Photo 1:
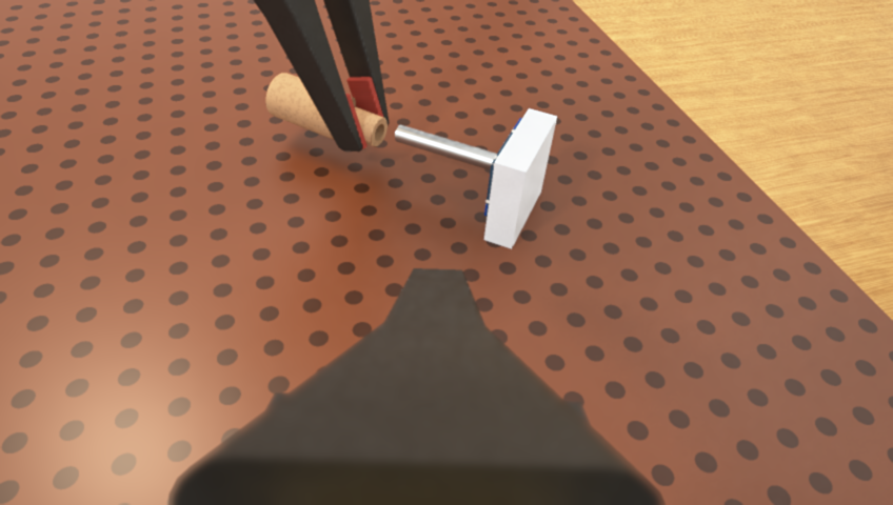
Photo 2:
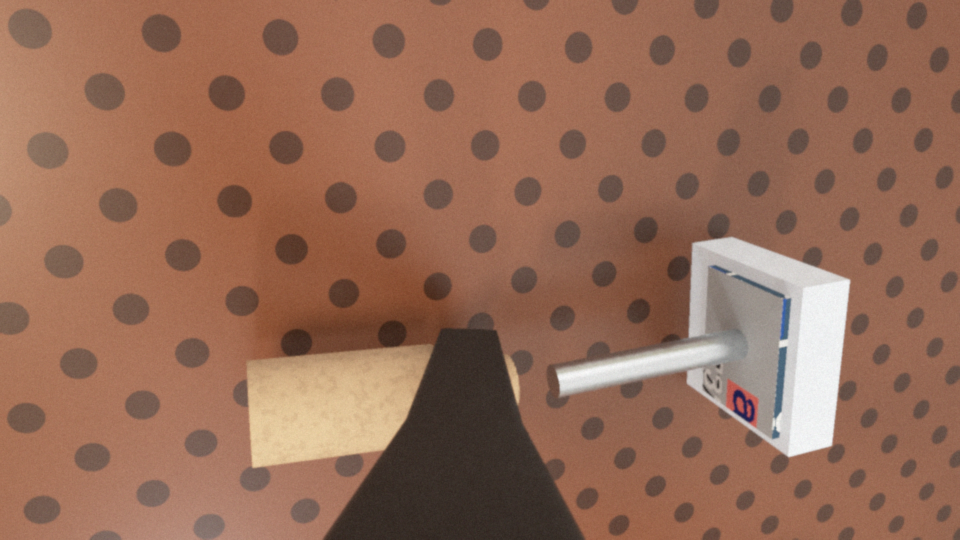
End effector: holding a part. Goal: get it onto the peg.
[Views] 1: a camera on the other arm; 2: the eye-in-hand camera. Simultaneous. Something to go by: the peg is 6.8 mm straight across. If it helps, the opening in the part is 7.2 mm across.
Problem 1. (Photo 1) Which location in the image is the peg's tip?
(398, 133)
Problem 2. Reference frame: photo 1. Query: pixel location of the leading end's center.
(379, 132)
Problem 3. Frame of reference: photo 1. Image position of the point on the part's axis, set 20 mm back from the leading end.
(338, 116)
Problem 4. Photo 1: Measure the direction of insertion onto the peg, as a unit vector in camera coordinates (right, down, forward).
[0.92, 0.32, -0.24]
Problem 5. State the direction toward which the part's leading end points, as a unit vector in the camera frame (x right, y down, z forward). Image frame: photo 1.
[0.88, 0.38, -0.30]
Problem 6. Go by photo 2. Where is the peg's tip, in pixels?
(553, 381)
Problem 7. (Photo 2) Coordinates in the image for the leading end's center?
(509, 384)
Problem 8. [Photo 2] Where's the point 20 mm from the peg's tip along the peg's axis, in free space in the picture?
(457, 400)
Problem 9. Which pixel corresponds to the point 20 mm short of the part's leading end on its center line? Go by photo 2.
(411, 395)
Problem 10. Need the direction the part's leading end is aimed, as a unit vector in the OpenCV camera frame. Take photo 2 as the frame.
[0.95, -0.06, 0.31]
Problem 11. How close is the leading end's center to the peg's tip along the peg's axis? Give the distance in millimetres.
8.6 mm
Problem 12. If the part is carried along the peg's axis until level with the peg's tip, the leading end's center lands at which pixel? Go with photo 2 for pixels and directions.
(548, 376)
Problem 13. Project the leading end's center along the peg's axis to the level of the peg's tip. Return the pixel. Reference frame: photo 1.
(398, 138)
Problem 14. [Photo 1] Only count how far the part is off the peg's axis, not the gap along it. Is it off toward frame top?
No
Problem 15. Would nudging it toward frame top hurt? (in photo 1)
No
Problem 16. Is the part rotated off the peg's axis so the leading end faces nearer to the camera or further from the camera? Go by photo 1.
Nearer
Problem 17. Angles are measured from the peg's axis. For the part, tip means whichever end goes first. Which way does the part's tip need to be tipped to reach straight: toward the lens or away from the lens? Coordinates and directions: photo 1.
Away from the lens, by 4°.
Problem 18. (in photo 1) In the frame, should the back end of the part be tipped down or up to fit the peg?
down
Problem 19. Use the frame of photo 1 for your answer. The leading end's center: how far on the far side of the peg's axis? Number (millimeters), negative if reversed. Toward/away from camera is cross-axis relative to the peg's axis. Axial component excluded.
1.5
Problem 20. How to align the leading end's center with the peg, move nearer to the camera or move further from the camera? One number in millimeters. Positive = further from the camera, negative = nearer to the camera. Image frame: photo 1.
-1.5
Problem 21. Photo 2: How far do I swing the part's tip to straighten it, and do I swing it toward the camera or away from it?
3°, toward the camera
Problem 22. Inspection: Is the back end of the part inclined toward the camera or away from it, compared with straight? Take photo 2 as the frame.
The back end is inclined 3° toward the camera.
